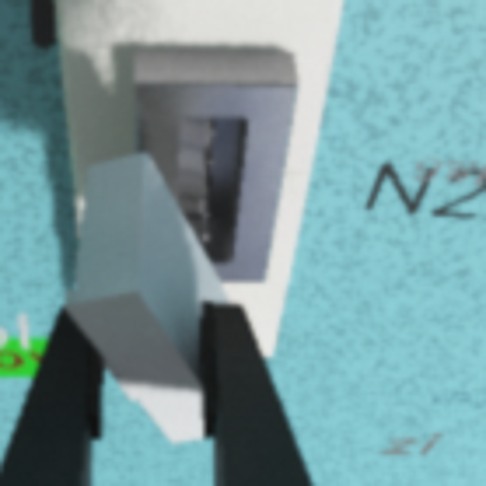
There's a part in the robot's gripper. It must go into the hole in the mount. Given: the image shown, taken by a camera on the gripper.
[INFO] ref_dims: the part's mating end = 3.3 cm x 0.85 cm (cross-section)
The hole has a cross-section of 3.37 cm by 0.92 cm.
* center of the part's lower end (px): [163, 236]
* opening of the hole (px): [209, 196]
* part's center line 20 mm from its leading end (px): [157, 358]
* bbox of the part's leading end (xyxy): [85, 149, 230, 308]
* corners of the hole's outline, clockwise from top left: [180, 116], [249, 117], [232, 263], [175, 263]
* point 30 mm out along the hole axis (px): [217, 377]
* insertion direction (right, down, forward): [0.00, -0.88, 0.48]
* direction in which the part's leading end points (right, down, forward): [0.04, -0.85, 0.53]
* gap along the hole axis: 9.1 mm
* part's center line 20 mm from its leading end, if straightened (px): [165, 362]
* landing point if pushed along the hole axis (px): [163, 186]
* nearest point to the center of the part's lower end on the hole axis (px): [211, 246]

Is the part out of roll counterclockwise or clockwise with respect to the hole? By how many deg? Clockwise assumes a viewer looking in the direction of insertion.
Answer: counterclockwise, 22°

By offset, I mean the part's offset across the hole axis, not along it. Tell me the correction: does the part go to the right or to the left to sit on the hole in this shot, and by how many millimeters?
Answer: To the right, 6.6 millimeters

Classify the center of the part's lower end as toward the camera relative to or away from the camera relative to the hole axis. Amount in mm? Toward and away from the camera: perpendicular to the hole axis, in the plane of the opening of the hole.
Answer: toward, 2.7 mm

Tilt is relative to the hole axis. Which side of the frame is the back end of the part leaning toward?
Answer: Left

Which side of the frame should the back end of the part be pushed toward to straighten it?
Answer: Right

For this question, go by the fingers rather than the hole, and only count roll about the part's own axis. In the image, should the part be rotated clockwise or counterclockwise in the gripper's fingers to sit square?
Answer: clockwise

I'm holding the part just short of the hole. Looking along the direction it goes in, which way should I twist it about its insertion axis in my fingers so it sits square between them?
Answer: Clockwise

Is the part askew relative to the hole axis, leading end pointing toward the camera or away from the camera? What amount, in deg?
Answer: away, 3°
